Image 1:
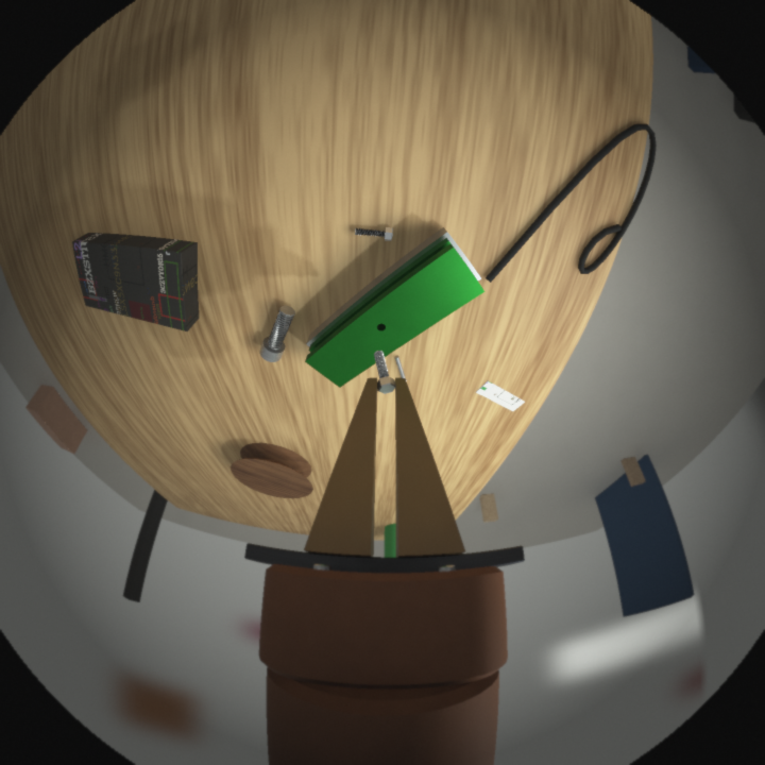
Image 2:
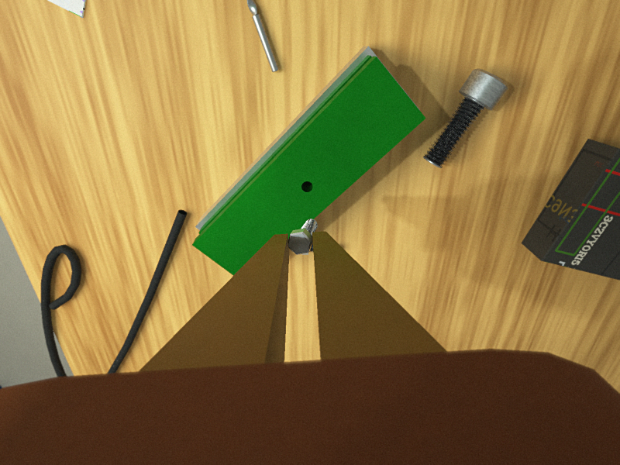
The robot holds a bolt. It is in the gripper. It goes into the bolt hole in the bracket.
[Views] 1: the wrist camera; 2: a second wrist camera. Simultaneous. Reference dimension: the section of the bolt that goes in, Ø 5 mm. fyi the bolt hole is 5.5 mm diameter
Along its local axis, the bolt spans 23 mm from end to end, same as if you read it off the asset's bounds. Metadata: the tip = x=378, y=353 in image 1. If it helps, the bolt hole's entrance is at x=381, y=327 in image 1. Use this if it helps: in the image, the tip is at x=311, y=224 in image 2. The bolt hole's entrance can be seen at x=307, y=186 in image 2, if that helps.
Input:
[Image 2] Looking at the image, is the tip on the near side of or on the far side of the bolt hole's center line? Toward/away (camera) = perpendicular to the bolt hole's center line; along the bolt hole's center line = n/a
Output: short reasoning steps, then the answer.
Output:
Image 2: tip at x=311, y=224, bolt hole at x=307, y=186
Image 1: tip at x=378, y=353, bolt hole at x=381, y=327
Let g be the gap along the axis, d the offset away from image 2's camera, and s the offset to the right in image 2
s ≈ 1.0 mm
In image 2 it looks 14.9 mm out along the axis: 0.35 g + 0.94 d - 0.01 s = 14.9
In image 1 it looks 13.6 mm out along the axis: 0.55 g - 0.84 d + 0.02 s = 13.6
Solving: g = 31.2 mm, d = 4.3 mm
=> Far side
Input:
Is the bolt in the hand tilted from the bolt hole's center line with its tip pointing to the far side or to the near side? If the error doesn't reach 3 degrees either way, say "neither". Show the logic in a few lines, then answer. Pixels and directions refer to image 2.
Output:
Tip at x=311, y=224
20 mm back along its center line: x=300, y=241
If it were straight, that would be at x=313, y=250
The difference has a component of 8.8 px to the near side
At about 2.5 px/mm, that's 8.8 / 2.5 = 3.5 mm
Its rear end leans asin(3.5 / 20) = 10° that way, so its tip points to the far side
=> Far side
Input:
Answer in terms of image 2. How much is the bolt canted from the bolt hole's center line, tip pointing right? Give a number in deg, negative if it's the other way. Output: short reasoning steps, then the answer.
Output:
Tip at x=311, y=224
20 mm back along its center line: x=300, y=241
If it were straight, that would be at x=313, y=250
The difference has a component of 12.0 px left
At about 2.9 px/mm, that's 12.0 / 2.9 = 4.1 mm
Its rear end leans asin(4.1 / 20) = 12° that way, so its tip points right
=> +12
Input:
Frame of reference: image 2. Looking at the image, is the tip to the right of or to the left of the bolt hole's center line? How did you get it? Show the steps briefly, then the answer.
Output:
Tip at x=311, y=224, bolt hole at x=307, y=186
Gap along the axis ≈ 31.2 mm
Pushed straight in, it lands at x=309, y=194
Its miss has a component of 2.0 px right
Scale that way ≈ 2.12 px/mm
Offset = 2.0 / 2.12 = 0.9 mm
=> Right
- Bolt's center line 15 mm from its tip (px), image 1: x=384, y=376
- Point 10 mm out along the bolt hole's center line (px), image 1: x=381, y=336
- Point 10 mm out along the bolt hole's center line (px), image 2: x=307, y=194
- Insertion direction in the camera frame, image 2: [-0.03, -0.47, 0.88]
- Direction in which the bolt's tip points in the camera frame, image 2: [0.19, -0.31, 0.93]
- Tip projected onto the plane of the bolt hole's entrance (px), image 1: x=379, y=321
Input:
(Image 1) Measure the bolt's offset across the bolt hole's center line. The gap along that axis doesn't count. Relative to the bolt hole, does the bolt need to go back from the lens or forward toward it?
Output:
Back from the lens, 4.1 mm.
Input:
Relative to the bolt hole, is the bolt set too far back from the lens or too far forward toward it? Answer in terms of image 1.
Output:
Too far forward toward the lens, 4.1 mm.
